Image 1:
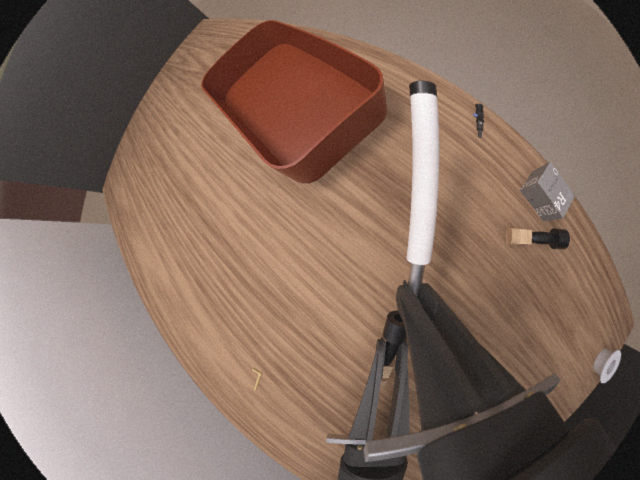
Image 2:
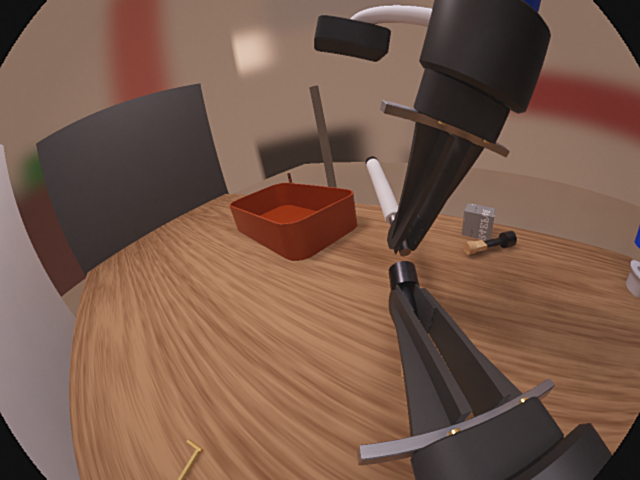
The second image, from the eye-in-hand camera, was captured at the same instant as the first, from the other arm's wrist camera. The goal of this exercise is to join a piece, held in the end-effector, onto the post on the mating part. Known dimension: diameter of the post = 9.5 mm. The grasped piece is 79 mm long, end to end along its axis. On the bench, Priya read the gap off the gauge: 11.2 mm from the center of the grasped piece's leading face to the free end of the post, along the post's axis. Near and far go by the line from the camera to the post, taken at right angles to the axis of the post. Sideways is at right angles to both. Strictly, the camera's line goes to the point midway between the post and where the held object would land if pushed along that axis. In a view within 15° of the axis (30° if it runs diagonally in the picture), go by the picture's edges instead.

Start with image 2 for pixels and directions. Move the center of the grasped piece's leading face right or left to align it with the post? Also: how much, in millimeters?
6.3 mm right
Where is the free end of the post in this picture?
(405, 252)
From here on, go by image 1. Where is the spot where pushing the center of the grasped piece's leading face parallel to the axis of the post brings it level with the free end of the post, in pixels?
(402, 305)
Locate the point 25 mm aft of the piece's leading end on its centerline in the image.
(393, 342)
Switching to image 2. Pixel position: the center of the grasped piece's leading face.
(401, 269)
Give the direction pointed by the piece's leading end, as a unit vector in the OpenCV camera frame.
[0.08, -0.72, 0.69]
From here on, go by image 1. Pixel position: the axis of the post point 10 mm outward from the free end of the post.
(407, 321)
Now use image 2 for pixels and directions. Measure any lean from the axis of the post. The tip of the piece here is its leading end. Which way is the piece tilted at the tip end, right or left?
Right
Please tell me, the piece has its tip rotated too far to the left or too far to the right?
Too far to the right.
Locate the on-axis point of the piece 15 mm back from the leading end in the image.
(404, 286)
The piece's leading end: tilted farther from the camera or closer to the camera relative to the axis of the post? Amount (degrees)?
3° farther
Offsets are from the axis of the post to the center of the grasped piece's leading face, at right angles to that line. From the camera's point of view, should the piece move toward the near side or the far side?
Toward the near side.
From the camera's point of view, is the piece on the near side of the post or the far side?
The far side.
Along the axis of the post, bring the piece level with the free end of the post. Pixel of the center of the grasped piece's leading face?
(398, 257)
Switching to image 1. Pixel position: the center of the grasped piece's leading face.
(400, 318)
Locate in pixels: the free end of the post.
(409, 310)
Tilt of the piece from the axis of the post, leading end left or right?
right
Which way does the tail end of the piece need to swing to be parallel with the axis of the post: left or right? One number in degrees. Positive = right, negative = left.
+5
